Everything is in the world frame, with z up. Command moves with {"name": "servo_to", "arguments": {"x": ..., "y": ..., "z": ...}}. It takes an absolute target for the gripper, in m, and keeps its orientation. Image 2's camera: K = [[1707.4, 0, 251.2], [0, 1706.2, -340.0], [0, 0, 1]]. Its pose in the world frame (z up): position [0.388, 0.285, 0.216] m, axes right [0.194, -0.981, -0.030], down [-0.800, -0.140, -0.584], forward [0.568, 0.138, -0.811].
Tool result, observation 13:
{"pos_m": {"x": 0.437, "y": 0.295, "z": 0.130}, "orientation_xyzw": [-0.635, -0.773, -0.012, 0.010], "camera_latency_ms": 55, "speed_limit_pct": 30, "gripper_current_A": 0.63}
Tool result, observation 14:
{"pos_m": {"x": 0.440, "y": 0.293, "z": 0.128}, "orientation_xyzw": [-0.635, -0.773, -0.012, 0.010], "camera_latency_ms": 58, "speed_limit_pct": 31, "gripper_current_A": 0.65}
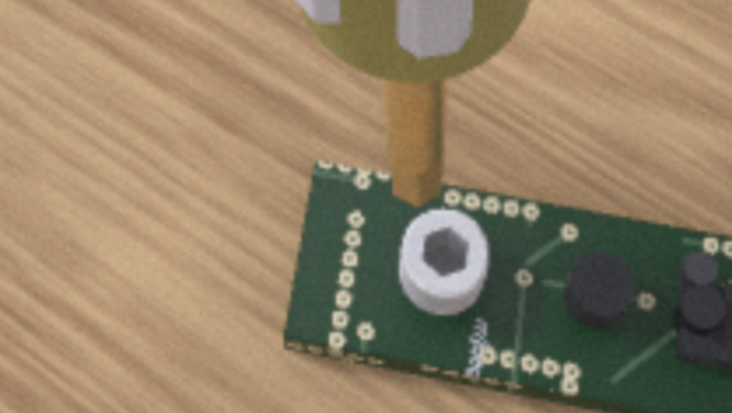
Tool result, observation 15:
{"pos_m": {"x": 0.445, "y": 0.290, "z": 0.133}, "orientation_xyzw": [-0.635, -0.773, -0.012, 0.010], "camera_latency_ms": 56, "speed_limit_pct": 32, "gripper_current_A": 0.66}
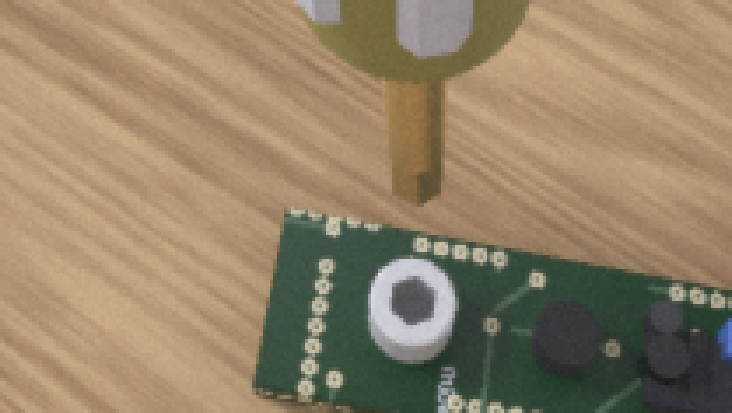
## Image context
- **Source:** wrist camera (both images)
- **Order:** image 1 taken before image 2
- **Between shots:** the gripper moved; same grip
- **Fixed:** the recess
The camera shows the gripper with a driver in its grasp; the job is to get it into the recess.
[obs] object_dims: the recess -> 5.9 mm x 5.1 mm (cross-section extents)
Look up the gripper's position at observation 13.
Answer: {"x": 0.437, "y": 0.295, "z": 0.130}
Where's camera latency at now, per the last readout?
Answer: 56 ms
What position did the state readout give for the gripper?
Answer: {"x": 0.445, "y": 0.290, "z": 0.133}
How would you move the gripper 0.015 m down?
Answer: {"name": "servo_to", "arguments": {"x": 0.445, "y": 0.290, "z": 0.118}}
